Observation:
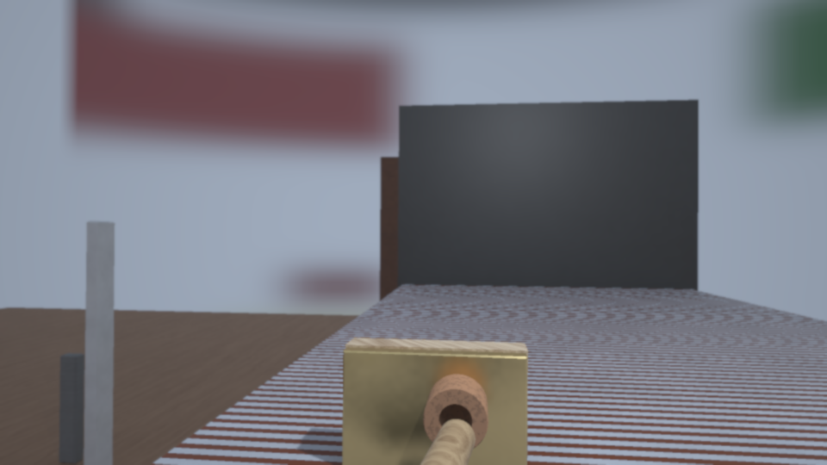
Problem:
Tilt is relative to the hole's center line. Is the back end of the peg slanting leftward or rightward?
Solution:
It slants leftward.

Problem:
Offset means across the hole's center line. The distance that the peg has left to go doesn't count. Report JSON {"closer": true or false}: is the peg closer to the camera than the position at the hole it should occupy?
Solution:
{"closer": true}

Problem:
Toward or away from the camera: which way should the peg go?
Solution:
Away from the camera

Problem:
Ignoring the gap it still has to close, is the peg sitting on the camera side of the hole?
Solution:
Yes

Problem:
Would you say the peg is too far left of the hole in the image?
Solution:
No

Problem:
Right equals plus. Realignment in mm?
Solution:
-1.5 mm

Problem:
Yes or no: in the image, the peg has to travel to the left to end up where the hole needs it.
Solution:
Yes
